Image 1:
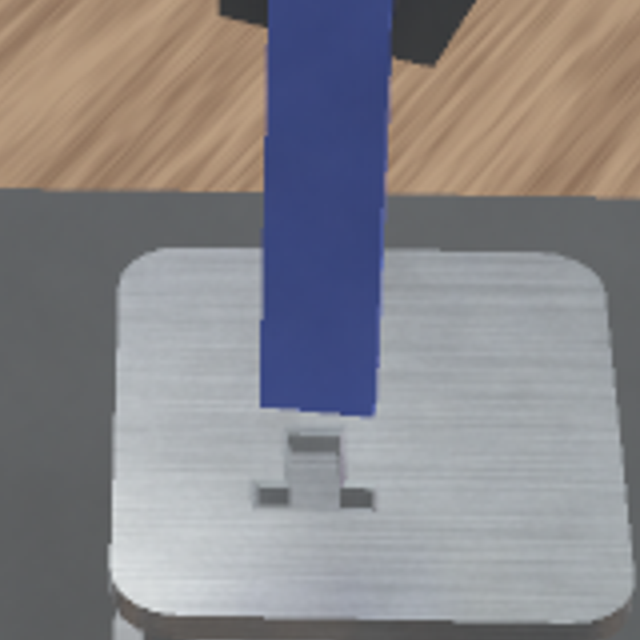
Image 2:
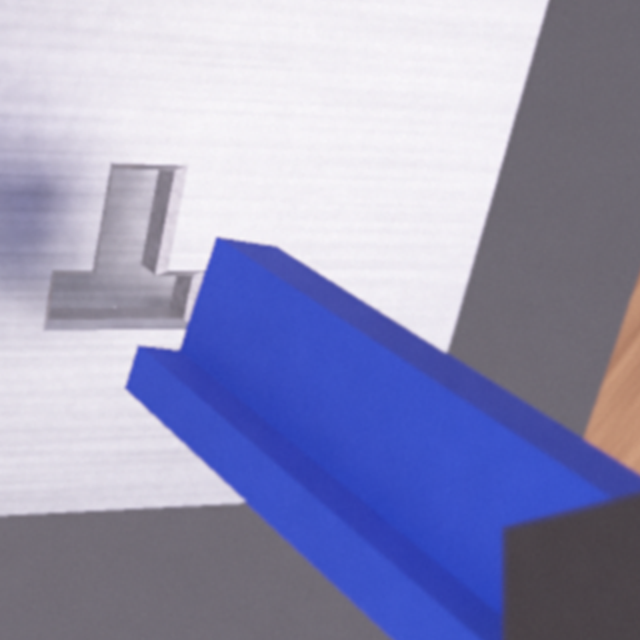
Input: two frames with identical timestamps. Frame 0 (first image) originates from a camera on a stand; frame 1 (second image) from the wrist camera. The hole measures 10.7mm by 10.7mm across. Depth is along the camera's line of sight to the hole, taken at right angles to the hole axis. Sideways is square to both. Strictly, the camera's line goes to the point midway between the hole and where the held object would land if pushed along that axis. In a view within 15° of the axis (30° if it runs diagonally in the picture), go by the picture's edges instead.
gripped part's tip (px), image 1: (322,377)
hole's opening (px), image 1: (314,468)
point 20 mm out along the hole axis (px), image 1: (320,301)
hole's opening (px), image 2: (134,249)
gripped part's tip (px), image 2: (218,319)
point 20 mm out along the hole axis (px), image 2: (282,358)
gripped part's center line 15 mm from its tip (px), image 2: (347,416)
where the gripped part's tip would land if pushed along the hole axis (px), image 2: (138,259)
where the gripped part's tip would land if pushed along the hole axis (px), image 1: (319,473)
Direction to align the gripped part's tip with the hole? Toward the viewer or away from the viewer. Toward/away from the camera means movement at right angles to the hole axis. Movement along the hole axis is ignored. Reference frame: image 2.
toward
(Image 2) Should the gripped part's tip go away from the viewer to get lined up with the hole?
no
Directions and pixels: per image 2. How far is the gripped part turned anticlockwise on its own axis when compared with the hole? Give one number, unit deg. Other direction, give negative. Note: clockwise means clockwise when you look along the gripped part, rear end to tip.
-7
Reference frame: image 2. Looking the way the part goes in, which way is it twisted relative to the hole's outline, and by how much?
Clockwise, 7°
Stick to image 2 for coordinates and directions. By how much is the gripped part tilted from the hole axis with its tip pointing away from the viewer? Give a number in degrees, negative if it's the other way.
0
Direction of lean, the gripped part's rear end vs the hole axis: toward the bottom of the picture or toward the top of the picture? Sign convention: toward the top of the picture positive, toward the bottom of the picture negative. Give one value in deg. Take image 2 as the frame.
0
